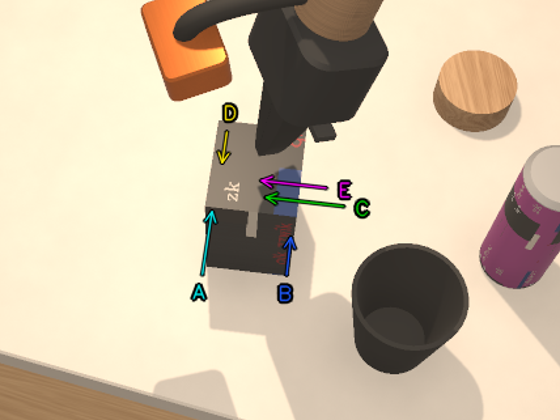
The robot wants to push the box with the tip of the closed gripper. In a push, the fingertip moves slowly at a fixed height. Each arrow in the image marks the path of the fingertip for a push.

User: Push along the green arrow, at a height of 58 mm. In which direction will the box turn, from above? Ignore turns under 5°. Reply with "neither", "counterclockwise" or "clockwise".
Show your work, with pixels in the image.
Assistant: The push goes from [343, 206] to [266, 197].
In the image, it goes mostly left.
The center of mass is at [254, 201]. Projected to the push's height, it's at [254, 195].
The push's line passes through the center of mass.
Pushing left, through the center of mass, slides it with almost no turn.
Answer: neither
